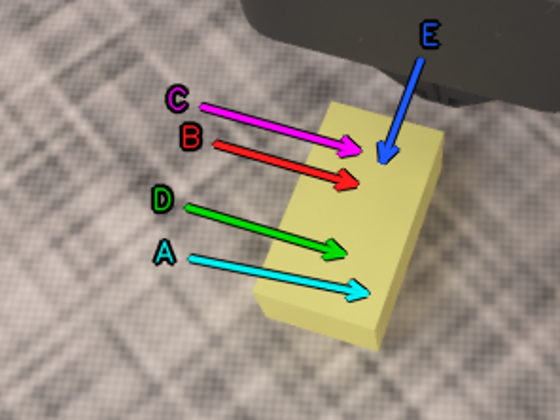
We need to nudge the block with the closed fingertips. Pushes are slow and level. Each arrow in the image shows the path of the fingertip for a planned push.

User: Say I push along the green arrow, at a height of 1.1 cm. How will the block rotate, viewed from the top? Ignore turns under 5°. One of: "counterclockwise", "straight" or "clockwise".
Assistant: counterclockwise
